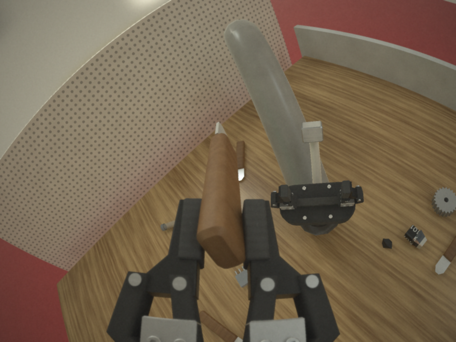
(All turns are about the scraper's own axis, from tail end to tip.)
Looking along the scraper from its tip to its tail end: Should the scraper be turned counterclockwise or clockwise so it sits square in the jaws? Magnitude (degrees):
counterclockwise, 26 degrees
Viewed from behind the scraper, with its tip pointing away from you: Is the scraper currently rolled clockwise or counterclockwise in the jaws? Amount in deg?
counterclockwise, 26 degrees
